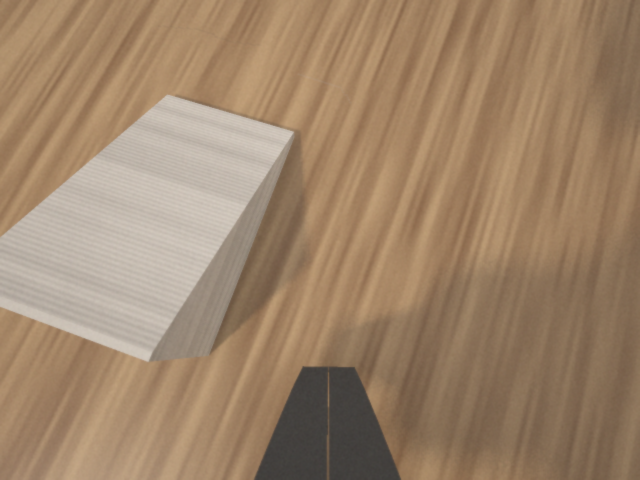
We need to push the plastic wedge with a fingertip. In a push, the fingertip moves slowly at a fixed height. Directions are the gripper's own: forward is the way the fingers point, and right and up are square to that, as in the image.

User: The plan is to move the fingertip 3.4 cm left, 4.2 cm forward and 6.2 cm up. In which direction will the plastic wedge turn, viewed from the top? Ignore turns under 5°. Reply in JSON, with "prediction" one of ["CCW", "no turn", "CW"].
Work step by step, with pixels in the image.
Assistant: The push goes from (328, 372) to (224, 130).
In the image, it goes mostly up.
The center of mass is at (155, 236).
The push's line passes right of the center of mass.
Pushing up, right of the center of mass, turns it counterclockwise.
Answer: {"prediction": "CCW"}

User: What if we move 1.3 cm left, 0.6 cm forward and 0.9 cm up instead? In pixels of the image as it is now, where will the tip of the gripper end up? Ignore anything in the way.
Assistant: (281, 332)

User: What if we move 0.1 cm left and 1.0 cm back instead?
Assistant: (325, 399)

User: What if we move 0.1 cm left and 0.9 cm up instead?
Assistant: (326, 343)

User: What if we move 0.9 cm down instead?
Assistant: (328, 400)
